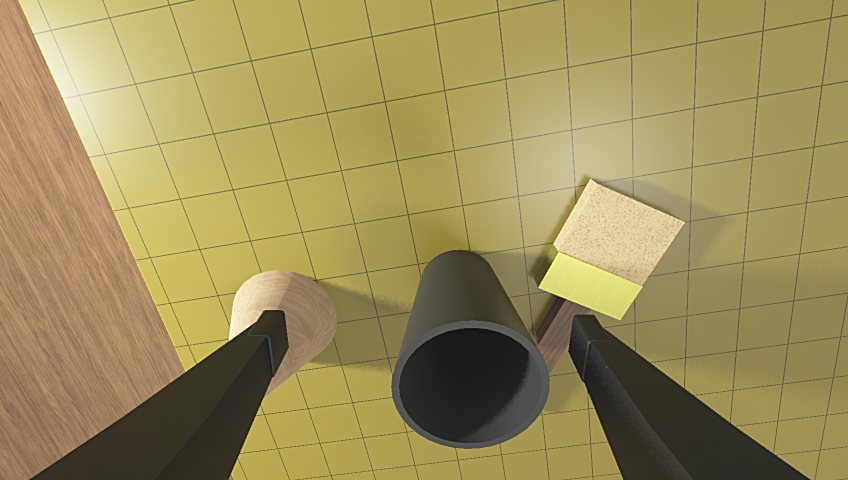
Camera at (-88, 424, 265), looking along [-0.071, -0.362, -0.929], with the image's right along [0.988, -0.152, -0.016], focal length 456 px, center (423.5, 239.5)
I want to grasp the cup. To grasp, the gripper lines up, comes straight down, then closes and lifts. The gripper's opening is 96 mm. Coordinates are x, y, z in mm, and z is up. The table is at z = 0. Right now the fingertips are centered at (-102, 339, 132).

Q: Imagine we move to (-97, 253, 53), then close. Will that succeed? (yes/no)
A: no

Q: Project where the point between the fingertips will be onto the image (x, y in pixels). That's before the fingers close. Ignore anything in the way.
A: (461, 382)

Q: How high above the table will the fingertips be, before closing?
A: 53 mm
